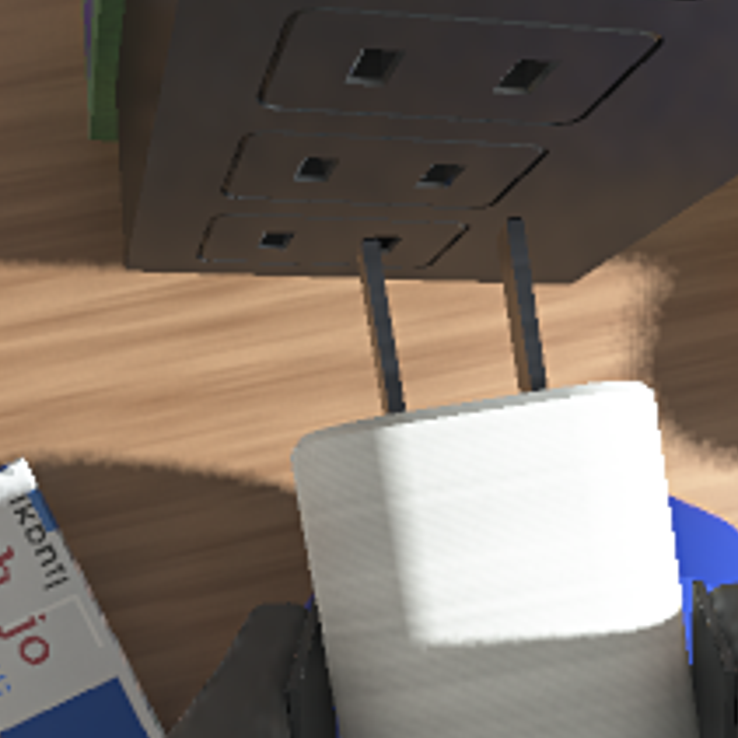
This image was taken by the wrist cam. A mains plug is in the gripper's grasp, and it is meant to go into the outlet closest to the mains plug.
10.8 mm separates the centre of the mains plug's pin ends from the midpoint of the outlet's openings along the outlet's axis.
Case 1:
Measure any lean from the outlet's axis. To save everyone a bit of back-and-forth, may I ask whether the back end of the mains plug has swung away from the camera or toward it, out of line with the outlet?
Away

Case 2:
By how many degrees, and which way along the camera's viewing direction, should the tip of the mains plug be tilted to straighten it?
1.8° away from the camera

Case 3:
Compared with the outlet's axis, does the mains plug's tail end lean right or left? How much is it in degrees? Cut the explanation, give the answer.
Right, 7.9°

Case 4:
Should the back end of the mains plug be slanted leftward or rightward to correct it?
It should be slanted leftward.

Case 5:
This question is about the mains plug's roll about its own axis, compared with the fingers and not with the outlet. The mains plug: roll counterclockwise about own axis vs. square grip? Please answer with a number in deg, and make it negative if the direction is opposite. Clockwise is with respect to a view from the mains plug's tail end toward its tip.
-8.7

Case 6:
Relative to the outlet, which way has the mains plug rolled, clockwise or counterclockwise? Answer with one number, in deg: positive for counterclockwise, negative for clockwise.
+7.5

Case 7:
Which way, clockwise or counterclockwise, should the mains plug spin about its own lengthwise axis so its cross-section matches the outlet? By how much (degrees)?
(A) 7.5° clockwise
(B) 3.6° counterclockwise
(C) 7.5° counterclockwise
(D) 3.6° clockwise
A

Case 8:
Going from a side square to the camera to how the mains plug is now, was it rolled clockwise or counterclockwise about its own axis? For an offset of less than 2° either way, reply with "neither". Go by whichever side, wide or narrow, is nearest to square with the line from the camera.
Clockwise

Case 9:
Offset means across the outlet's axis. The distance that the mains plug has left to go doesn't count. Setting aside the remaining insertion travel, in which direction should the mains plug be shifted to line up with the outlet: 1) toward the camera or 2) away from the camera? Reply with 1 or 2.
1
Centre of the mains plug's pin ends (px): x=437, y=234
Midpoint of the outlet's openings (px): x=450, y=72
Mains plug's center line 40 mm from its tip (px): x=508, y=686
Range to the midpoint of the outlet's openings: 14.3 cm
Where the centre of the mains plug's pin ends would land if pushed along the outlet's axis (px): x=434, y=103
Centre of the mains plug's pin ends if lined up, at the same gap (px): x=453, y=211
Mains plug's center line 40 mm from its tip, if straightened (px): x=449, y=692
